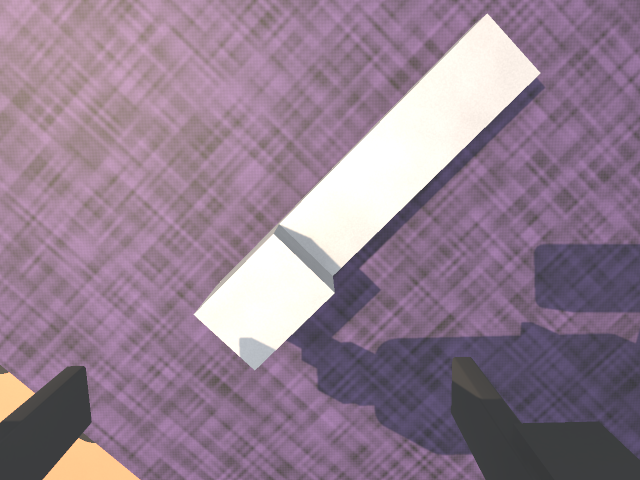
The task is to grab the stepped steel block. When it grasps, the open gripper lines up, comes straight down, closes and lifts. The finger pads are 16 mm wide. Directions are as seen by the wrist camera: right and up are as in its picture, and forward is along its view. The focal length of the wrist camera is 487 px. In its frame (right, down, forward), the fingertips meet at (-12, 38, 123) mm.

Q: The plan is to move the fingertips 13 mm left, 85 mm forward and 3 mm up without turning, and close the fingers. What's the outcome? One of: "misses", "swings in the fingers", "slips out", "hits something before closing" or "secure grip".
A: slips out

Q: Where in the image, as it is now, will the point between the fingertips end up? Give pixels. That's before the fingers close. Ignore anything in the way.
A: (259, 320)

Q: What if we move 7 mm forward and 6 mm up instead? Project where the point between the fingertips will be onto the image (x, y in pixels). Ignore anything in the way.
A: (272, 358)

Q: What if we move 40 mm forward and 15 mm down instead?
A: (282, 396)

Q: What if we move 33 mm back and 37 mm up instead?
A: (252, 243)
